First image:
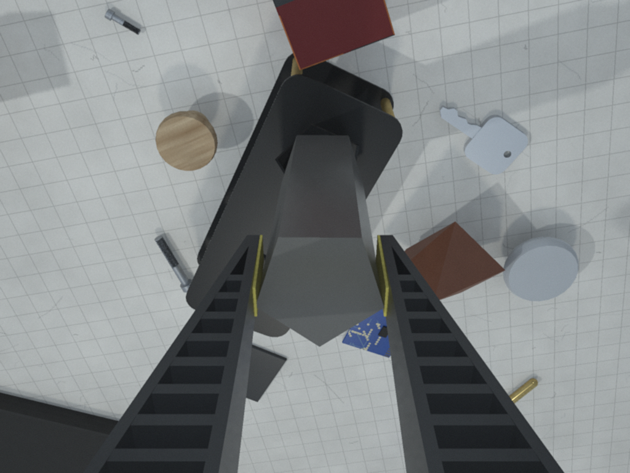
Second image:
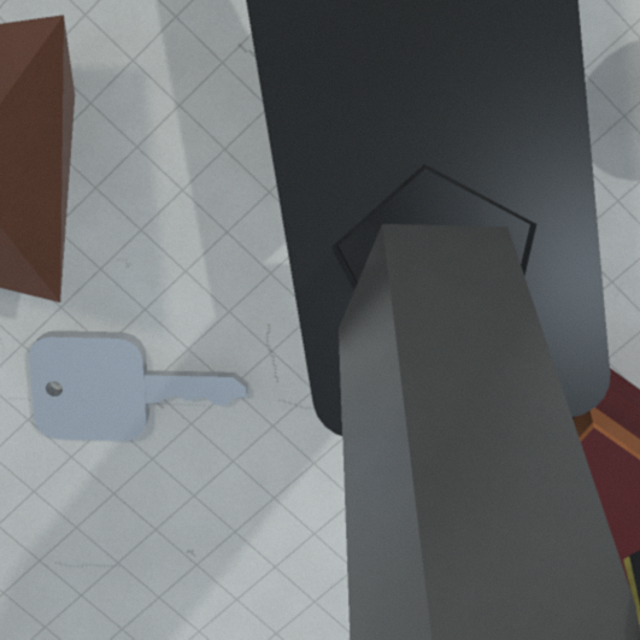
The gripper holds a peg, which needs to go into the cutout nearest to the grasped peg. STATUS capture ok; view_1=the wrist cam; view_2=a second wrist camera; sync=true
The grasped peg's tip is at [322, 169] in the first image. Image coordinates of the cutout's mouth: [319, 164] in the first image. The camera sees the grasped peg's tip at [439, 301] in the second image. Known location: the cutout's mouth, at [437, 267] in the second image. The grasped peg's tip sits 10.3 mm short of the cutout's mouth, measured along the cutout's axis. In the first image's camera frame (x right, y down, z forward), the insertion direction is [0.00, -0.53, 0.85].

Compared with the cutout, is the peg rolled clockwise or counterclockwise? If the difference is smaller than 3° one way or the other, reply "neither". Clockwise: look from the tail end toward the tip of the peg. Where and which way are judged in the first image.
counterclockwise
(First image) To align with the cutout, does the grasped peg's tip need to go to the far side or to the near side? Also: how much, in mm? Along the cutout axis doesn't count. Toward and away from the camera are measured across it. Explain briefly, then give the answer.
The first image: tip at [322, 169], cutout at [319, 164]
The second image: tip at [439, 301], cutout at [437, 267]
Let g be the gap along the axis, d the offset away from the first image's camera, and s the offset to the right in the first image
s ≈ 1.3 mm
In the first image it looks 2.1 mm out along the axis: 0.42 g + 0.91 d = 2.1
In the second image it looks 6.4 mm out along the axis: 0.36 g - 0.78 d + 0.51 s = 6.4
Solving: g = 10.5 mm, d = -2.5 mm
Final answer: 2.5 mm to the far side
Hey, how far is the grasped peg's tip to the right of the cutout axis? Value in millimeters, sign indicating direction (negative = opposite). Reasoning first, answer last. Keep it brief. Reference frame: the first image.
Tip at [322, 169], cutout at [319, 164]
Gap along the axis ≈ 10.3 mm
Pushed straight in, it lands at [322, 159]
Its miss has a component of 2.8 px right
Scale that way ≈ 2.15 px/mm
Offset = 2.8 / 2.15 = 1.3 mm
Final answer: 1.3
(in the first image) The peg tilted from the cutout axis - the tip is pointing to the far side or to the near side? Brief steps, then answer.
Tip at [322, 169]
50 mm back along its center line: [321, 209]
If it were straight, that would be at [323, 226]
The difference has a component of 16.8 px to the near side
At about 2.29 px/mm, that's 16.8 / 2.29 = 7.3 mm
Its tail end leans asin(7.3 / 50) = 8° that way, so its tip points to the far side
Final answer: far side
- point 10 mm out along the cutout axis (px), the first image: [319, 174]
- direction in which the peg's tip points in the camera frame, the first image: [0.02, -0.40, 0.92]
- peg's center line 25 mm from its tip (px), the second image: [453, 375]
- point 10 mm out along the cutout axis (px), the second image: [437, 286]
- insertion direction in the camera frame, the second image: [0.01, -0.29, 0.96]
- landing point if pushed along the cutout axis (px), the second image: [439, 280]
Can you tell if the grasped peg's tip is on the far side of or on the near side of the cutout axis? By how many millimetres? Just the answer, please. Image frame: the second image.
2.8 mm to the far side
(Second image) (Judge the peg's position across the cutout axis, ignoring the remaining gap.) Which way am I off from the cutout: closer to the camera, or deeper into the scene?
Deeper into the scene.
